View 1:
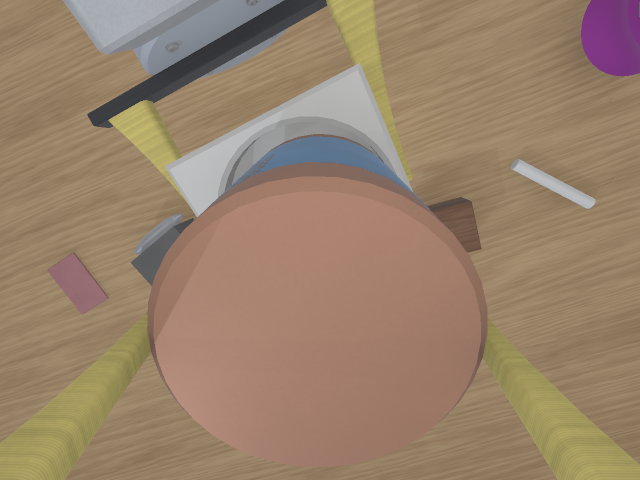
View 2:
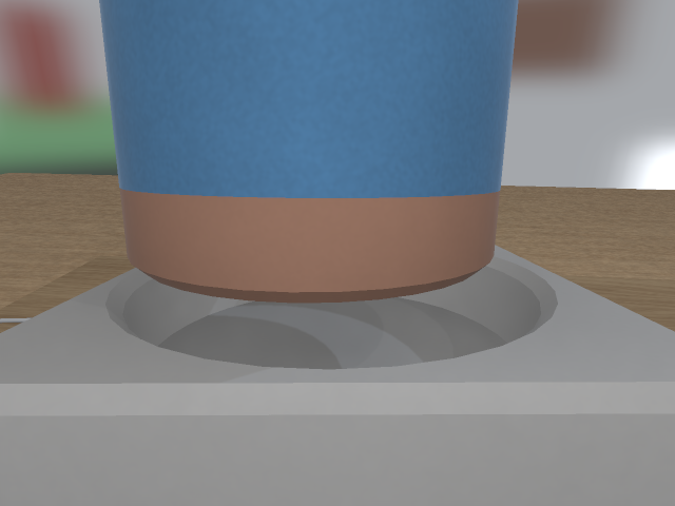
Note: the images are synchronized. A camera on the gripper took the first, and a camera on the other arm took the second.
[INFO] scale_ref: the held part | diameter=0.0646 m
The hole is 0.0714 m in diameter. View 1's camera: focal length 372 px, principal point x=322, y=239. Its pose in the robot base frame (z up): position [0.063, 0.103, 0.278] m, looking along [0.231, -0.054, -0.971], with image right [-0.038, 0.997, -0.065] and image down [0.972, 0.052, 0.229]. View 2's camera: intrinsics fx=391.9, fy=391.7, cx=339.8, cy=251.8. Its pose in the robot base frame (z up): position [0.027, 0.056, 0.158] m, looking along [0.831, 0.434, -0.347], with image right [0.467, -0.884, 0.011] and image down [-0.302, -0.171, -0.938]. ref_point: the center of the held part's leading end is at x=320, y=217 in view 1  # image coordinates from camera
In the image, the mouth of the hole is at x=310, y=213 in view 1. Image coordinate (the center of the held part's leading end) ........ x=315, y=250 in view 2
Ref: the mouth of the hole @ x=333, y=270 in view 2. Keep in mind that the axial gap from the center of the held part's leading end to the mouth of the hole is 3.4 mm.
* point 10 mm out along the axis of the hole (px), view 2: x=333, y=218
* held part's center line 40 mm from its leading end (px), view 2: x=315, y=25
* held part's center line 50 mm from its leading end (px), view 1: x=319, y=271
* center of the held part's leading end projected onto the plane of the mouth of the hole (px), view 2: x=316, y=267
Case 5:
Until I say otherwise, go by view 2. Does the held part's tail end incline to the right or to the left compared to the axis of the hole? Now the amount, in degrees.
right, 0.6°
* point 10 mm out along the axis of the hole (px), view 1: x=309, y=220
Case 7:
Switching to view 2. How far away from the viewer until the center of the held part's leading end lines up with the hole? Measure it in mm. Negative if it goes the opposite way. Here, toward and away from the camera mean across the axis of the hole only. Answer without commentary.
-2.4
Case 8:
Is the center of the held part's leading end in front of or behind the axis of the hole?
behind
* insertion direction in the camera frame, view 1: [-0.01, -0.35, 0.94]
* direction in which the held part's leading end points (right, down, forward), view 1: [0.00, -0.35, 0.94]
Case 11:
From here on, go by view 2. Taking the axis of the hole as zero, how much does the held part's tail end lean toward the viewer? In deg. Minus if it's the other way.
0.2
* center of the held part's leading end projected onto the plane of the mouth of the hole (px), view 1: x=320, y=214
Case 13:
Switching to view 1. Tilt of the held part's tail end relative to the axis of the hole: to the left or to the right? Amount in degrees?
left, 0.6°
